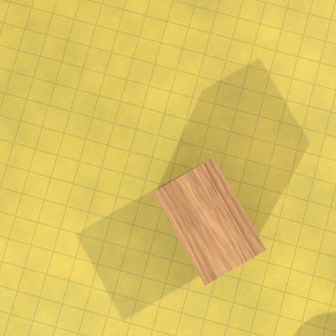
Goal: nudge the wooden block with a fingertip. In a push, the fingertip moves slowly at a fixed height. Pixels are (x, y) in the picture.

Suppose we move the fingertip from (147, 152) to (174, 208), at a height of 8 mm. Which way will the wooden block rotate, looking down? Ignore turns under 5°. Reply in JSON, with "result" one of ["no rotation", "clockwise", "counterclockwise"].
{"result": "counterclockwise"}
